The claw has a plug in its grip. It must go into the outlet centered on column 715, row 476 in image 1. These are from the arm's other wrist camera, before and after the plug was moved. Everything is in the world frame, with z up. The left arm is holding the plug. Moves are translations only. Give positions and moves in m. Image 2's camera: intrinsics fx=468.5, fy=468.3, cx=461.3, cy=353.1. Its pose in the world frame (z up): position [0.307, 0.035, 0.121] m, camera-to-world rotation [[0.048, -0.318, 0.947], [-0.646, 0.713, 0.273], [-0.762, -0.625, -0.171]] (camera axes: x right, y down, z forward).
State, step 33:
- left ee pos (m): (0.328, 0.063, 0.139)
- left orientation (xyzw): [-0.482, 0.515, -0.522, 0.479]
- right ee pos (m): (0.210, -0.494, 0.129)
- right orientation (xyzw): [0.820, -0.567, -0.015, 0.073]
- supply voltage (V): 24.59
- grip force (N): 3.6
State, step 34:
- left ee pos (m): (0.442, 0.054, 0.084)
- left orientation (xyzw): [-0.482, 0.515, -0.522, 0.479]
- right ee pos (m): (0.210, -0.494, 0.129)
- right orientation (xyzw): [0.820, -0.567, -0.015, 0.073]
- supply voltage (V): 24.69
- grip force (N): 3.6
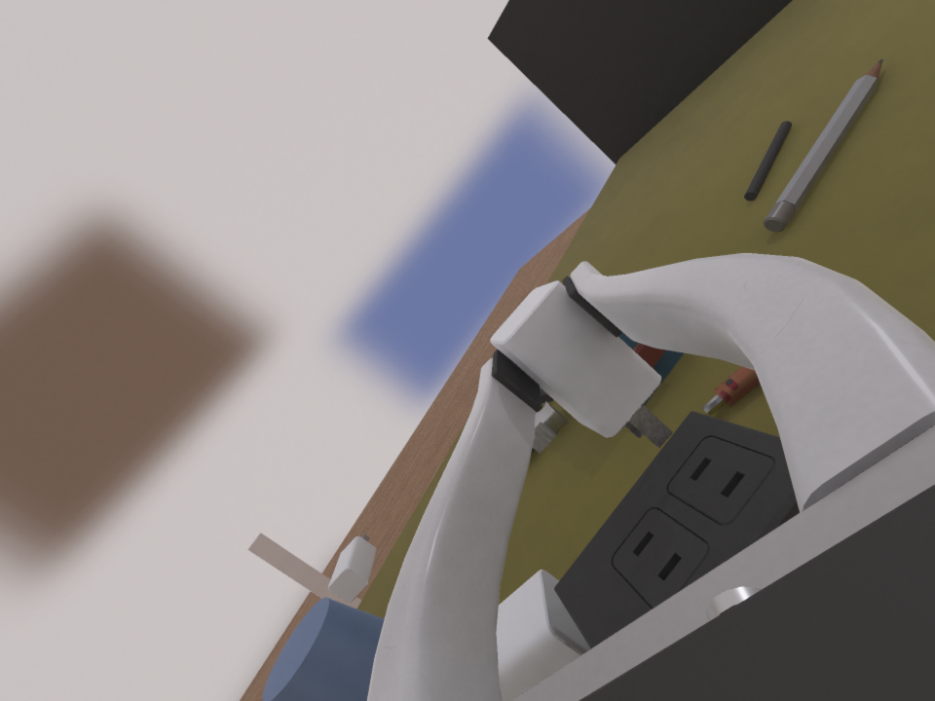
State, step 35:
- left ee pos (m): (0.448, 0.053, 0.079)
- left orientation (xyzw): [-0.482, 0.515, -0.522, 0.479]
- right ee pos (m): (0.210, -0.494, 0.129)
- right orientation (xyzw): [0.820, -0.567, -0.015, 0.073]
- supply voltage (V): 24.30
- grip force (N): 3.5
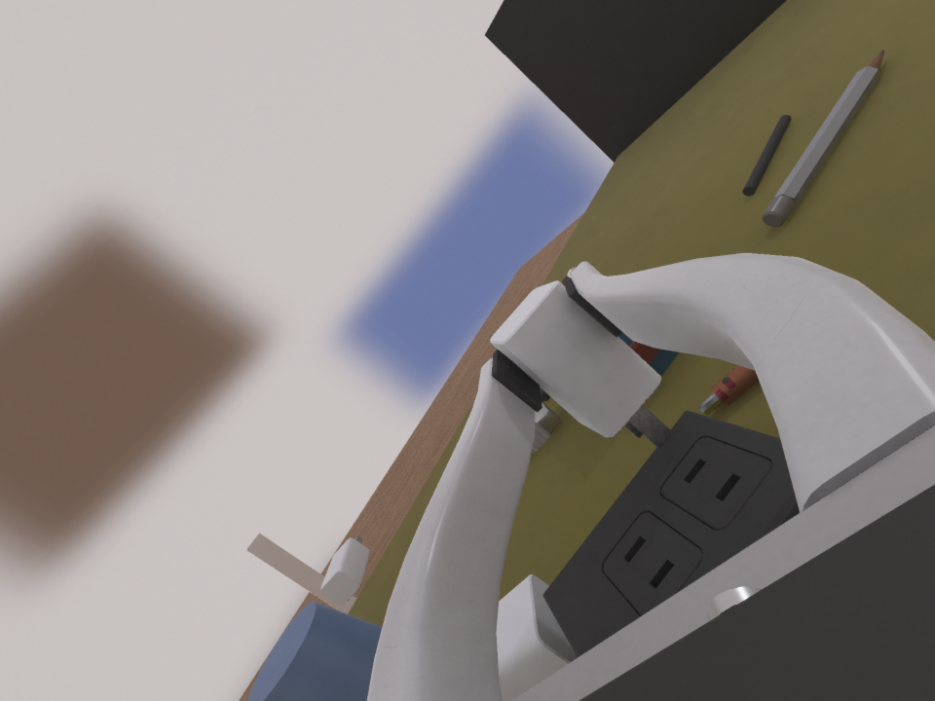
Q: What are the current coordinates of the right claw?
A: (0.210, -0.494, 0.129)
